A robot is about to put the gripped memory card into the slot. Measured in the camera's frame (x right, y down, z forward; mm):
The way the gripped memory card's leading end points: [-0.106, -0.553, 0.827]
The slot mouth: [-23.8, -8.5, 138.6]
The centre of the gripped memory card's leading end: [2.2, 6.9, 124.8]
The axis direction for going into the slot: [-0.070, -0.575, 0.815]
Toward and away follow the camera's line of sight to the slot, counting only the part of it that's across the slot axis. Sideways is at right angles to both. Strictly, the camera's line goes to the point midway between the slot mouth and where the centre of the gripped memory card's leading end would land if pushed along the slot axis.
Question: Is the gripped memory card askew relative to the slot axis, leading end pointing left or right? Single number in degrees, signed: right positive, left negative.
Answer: -2
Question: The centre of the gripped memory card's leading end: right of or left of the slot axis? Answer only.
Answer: right
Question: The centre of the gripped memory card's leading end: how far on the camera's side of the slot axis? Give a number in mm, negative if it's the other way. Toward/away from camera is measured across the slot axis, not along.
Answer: -3.6
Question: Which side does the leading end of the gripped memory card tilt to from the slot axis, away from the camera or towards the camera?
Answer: away
